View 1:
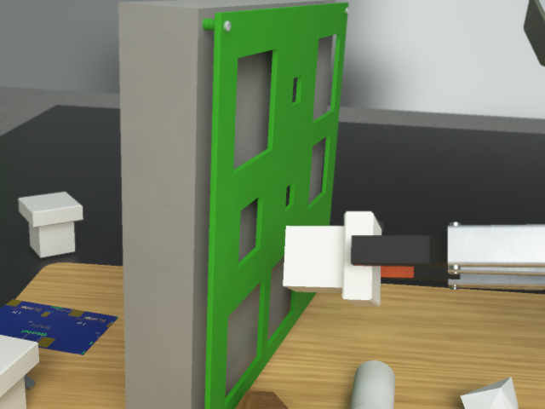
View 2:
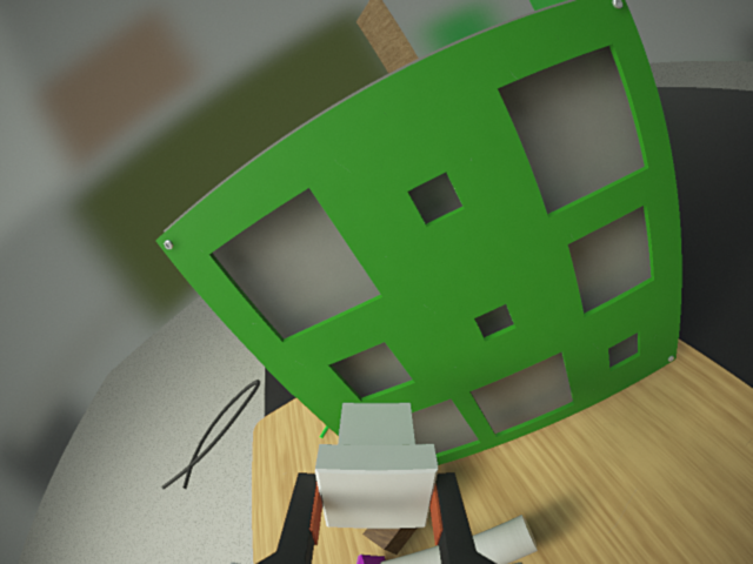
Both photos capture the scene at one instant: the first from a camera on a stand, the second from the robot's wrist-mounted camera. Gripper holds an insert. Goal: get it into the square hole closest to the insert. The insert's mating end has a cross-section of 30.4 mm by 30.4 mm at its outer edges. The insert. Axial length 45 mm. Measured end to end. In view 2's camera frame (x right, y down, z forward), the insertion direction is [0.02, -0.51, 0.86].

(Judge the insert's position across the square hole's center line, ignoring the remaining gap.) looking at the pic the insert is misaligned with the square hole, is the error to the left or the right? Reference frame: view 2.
to the right
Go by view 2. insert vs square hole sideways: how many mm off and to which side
3 mm, right
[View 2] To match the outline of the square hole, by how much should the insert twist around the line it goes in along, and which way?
Anticlockwise, 30°.
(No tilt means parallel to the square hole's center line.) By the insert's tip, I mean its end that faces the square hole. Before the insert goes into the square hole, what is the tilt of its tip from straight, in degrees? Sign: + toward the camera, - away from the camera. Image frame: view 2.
-10°
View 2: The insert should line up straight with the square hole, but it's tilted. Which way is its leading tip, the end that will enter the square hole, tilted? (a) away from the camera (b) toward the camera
a
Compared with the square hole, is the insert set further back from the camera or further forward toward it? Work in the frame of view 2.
Further back
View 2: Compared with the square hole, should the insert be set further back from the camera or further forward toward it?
Further forward
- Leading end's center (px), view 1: (291, 259)
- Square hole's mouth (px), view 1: (251, 230)
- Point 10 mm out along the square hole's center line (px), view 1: (268, 233)
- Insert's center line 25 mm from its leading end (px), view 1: (338, 260)
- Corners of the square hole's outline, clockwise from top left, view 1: (240, 210), (263, 193), (260, 247), (238, 269)
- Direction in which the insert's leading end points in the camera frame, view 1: [-0.97, 0.00, 0.25]
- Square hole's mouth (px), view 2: (372, 374)
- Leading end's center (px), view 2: (376, 426)
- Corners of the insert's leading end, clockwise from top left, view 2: (342, 403), (410, 403), (406, 447), (346, 447)
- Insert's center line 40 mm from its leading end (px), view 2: (376, 495)
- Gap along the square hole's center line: 25 mm
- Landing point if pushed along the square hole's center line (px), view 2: (377, 389)
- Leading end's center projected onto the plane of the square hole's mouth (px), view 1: (247, 251)
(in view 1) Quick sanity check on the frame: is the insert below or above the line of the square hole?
Below
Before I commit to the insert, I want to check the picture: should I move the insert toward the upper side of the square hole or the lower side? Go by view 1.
Move it toward the upper side in the picture.
